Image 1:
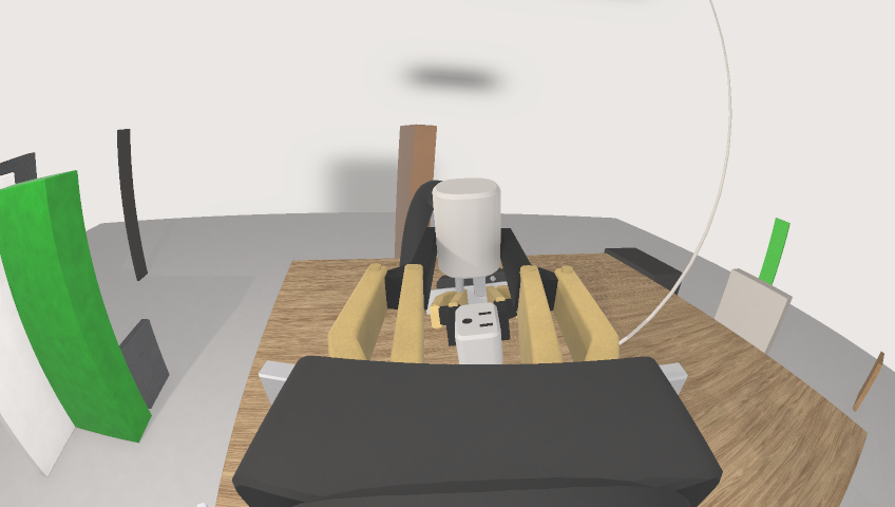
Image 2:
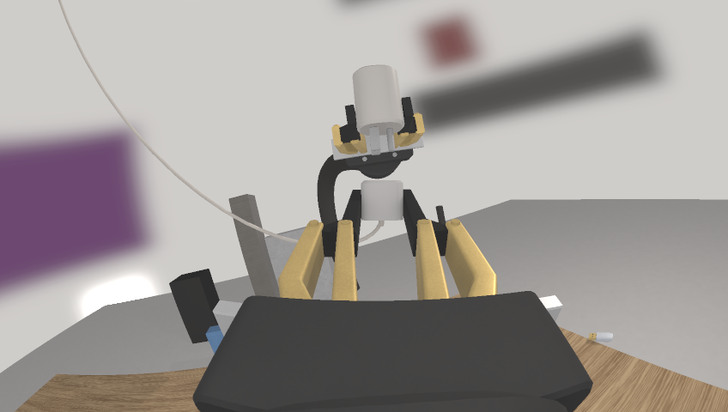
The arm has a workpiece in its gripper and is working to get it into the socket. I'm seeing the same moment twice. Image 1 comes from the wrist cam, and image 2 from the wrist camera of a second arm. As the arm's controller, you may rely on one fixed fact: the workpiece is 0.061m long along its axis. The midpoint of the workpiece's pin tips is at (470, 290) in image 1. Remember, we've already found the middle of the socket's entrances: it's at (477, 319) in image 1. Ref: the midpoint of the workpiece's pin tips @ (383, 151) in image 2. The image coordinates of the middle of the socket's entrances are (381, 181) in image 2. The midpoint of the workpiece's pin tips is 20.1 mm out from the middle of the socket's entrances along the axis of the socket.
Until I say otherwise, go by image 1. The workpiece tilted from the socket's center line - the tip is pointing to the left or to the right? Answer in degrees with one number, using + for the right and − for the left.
-5

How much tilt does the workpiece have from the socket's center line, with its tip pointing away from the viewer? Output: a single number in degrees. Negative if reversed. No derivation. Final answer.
6

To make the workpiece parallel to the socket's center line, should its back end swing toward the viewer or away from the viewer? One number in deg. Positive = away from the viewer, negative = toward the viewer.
6
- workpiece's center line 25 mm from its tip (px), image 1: (468, 251)
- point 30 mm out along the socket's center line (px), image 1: (471, 274)
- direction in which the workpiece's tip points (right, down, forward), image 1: [0.06, 0.88, 0.46]
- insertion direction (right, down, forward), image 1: [0.14, 0.92, 0.36]
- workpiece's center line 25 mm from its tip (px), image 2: (379, 118)
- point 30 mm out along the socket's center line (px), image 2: (380, 137)
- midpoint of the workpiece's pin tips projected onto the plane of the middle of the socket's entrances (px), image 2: (383, 181)
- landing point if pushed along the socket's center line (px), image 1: (474, 319)
